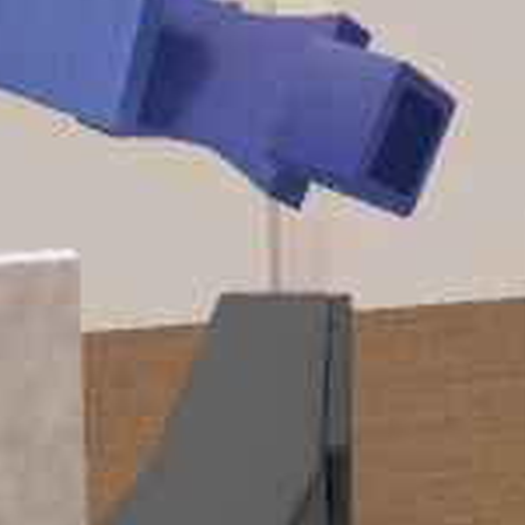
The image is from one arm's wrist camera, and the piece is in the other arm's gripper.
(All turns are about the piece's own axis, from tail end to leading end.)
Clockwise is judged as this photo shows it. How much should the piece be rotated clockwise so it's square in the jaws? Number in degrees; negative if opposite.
-15.0
